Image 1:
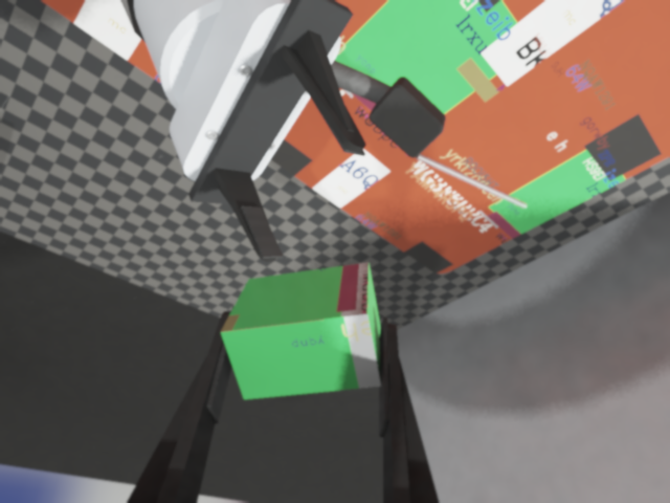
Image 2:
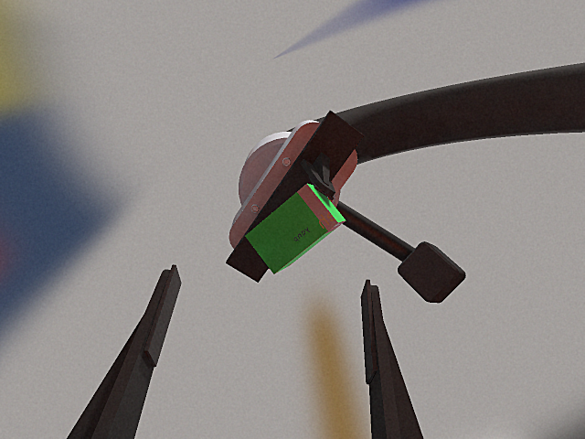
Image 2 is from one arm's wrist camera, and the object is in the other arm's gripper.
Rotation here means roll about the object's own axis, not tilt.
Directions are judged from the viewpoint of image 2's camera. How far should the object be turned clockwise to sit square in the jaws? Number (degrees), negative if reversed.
-14
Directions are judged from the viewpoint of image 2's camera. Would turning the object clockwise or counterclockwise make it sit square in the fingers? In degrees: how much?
Counterclockwise, 14°
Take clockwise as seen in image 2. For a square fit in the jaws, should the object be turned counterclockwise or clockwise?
Counterclockwise
